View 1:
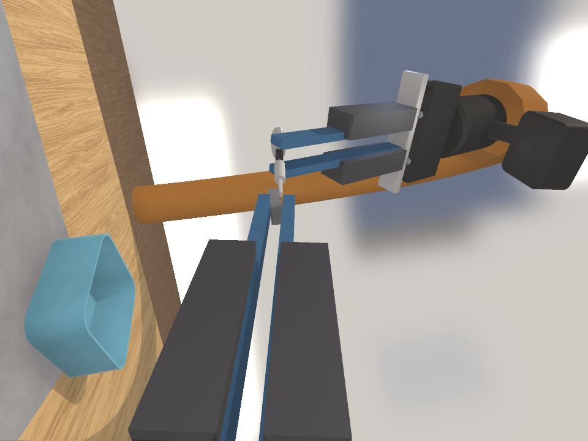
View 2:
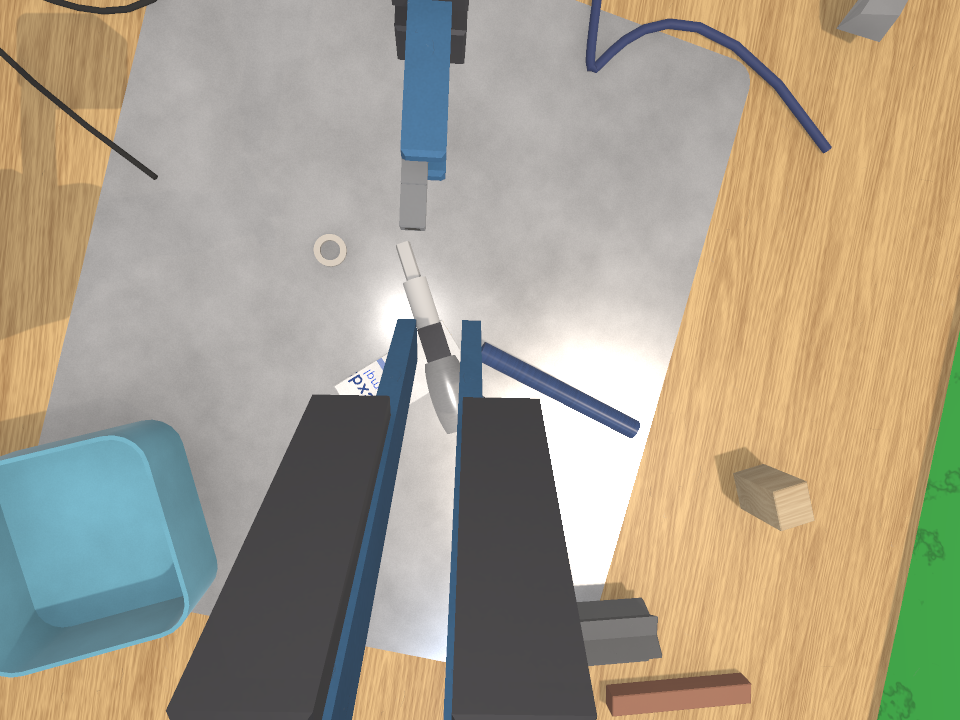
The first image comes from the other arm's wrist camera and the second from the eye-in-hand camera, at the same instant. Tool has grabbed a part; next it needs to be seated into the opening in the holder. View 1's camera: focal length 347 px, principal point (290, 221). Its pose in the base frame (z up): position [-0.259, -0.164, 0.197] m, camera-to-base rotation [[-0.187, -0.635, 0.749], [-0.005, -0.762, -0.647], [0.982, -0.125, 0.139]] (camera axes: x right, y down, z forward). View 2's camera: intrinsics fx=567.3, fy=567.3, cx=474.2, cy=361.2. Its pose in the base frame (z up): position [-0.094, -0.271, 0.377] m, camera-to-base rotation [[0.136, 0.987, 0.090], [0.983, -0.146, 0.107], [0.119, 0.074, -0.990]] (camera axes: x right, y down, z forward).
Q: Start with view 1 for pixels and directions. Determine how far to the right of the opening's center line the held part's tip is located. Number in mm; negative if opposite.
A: 3.8
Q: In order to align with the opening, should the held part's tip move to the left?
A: Yes
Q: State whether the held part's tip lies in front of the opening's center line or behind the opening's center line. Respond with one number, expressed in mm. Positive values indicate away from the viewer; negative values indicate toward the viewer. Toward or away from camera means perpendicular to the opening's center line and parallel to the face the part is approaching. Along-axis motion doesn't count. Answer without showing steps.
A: 3.1
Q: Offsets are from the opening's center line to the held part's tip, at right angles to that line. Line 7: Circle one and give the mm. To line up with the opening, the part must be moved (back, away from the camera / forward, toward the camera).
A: Forward, toward the camera, 3.1 mm
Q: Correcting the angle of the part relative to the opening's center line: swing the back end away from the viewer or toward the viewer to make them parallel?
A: Away
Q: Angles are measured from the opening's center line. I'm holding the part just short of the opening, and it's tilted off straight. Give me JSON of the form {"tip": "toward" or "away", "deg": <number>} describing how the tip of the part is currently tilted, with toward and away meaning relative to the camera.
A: {"tip": "away", "deg": 19}
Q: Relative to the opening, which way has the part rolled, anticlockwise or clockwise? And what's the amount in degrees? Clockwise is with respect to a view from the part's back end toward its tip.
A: Unclear from this view: probably between 21° clockwise and 7° anticlockwise. A closer look or another angle would help.
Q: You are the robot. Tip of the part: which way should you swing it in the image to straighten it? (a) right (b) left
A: a
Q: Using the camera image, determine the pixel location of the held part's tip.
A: (280, 194)
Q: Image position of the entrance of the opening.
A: (273, 194)
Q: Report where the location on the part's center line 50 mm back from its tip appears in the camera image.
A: (278, 136)
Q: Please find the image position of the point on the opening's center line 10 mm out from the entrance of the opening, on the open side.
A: (271, 186)
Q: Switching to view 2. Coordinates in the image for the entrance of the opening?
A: (412, 229)
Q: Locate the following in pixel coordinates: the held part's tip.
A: (402, 243)
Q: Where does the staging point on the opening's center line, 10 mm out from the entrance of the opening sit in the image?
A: (411, 264)
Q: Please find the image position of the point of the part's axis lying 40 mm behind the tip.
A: (447, 382)
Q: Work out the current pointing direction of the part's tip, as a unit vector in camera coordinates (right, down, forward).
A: [-0.31, -0.95, 0.03]
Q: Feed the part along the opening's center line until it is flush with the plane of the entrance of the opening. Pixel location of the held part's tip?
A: (403, 225)
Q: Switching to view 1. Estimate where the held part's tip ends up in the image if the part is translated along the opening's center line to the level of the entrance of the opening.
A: (281, 198)
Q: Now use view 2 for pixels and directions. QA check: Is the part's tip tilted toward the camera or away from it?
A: The tip is tilted 5° away from the camera.
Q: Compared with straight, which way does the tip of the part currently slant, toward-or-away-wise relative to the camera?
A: Away from the camera
